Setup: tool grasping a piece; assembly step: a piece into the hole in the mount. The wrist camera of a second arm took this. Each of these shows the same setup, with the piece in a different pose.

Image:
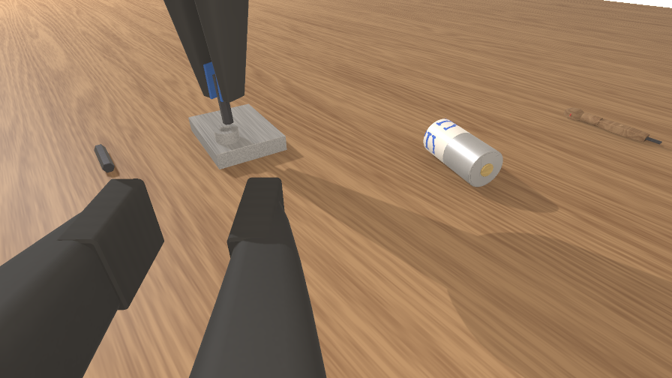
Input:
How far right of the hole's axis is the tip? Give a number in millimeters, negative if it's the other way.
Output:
2.5
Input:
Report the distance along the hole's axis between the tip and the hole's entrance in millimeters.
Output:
2.7 mm

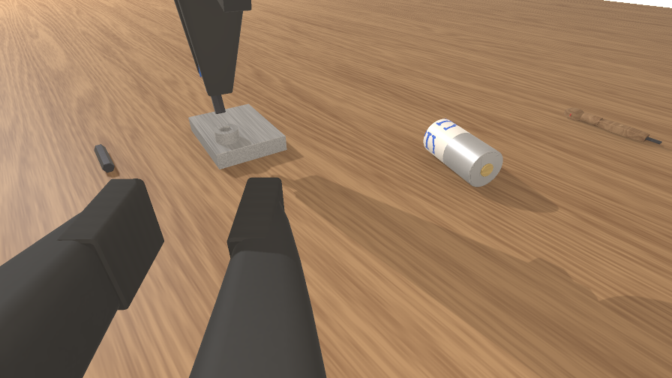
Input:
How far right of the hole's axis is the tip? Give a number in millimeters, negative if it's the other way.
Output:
-1.5
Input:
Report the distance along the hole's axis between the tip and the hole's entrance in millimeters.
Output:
12.4 mm

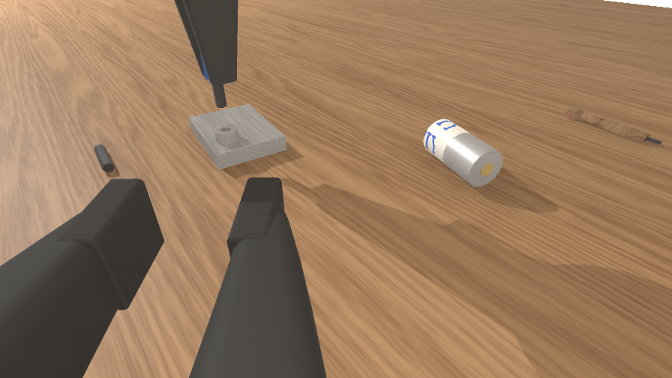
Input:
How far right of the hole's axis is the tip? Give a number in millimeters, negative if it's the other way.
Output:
0.0
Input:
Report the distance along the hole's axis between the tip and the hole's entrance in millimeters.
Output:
16.8 mm

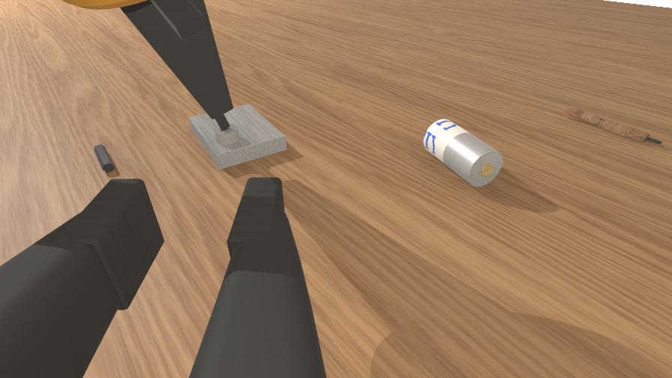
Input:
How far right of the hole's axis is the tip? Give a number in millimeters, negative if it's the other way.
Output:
-0.3
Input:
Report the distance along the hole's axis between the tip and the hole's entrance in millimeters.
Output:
1.3 mm

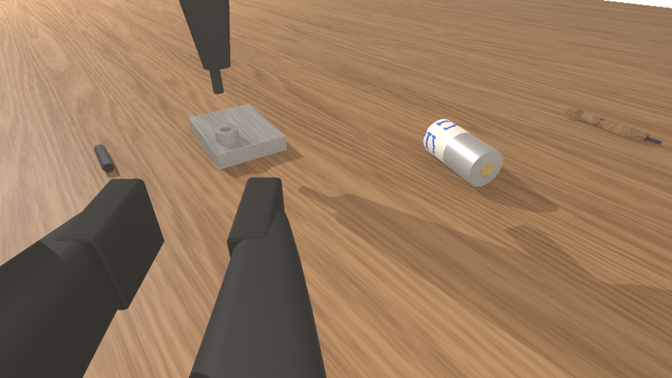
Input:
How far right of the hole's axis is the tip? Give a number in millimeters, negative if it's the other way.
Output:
0.0
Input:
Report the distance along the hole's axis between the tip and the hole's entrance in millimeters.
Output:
26.6 mm

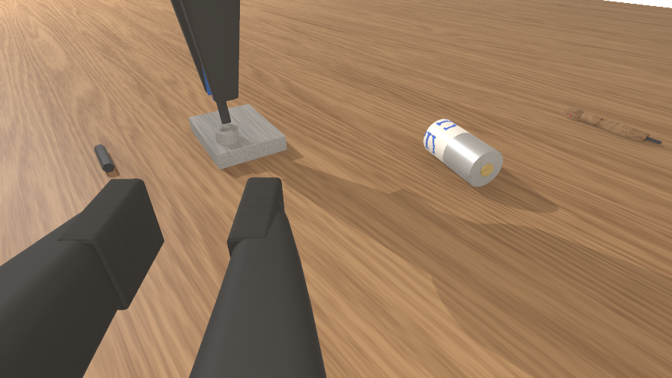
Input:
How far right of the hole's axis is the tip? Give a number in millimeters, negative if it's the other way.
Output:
1.3
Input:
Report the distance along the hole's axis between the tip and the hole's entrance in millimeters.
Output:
2.3 mm

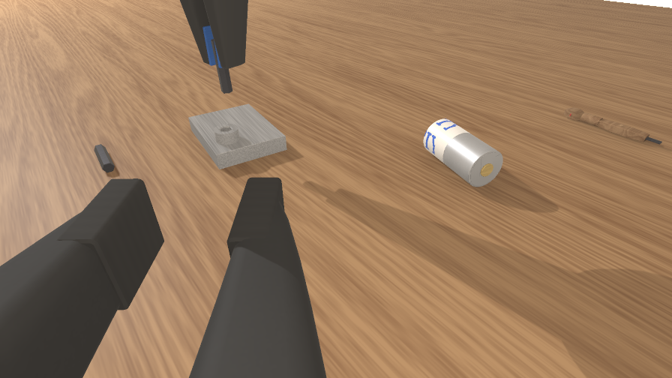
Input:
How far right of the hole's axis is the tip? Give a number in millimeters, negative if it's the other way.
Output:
5.4
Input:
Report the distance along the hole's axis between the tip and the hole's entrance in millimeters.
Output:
25.3 mm

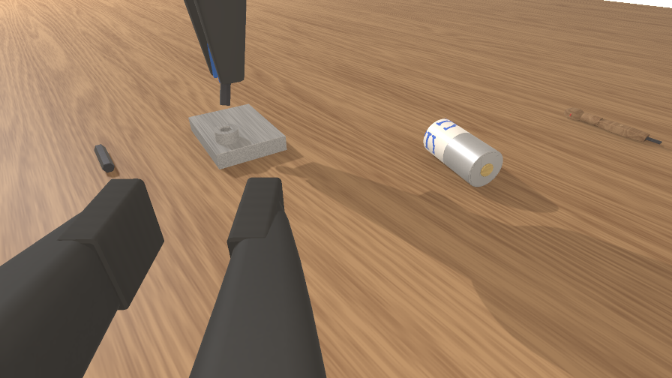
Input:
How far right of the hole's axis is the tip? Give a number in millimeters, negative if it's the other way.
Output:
2.3
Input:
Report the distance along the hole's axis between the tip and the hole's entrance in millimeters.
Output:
13.2 mm
